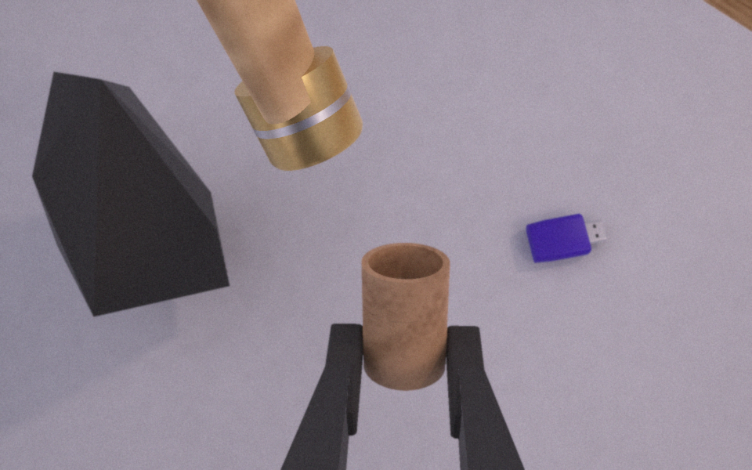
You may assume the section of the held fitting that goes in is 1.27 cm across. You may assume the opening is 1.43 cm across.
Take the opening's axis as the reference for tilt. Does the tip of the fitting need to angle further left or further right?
Further left
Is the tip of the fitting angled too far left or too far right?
Too far right
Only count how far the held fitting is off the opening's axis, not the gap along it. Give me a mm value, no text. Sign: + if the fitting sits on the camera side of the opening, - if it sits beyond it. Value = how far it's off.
29
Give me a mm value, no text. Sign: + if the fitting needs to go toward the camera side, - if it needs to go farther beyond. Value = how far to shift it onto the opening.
-29
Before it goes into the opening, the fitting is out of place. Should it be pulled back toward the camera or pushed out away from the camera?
Pushed out
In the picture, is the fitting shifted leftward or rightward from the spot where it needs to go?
It's shifted leftward.
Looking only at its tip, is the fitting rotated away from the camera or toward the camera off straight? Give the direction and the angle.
Away from the camera, 8°
